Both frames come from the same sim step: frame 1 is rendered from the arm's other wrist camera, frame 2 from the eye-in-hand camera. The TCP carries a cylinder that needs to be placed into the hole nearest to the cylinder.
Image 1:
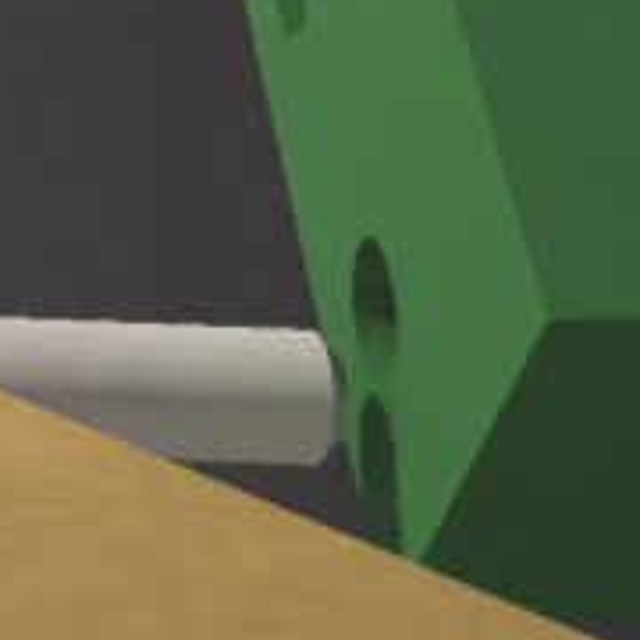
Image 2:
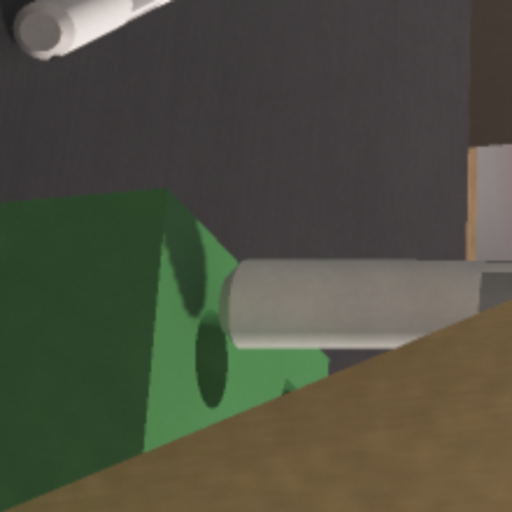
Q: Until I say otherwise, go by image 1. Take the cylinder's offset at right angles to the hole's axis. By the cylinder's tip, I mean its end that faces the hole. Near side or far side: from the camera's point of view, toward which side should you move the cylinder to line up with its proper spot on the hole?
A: Near side
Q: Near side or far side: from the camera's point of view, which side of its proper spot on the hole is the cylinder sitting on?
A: Far side
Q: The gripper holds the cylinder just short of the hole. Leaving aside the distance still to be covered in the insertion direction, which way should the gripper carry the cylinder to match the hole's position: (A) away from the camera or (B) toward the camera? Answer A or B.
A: B
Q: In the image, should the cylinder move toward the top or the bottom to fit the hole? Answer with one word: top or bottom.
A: top
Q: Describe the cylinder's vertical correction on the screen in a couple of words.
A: Move it up
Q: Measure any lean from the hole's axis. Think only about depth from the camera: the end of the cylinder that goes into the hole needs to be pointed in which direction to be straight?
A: Toward the camera
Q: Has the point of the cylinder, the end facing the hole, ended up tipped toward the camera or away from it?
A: Away from it
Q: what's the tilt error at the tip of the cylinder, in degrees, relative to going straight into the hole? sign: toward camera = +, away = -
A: -4°
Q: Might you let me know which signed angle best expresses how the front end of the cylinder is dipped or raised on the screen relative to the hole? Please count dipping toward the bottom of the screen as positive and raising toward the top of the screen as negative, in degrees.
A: +4°
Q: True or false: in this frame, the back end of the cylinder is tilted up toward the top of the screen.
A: True
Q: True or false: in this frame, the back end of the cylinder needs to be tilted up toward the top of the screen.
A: False
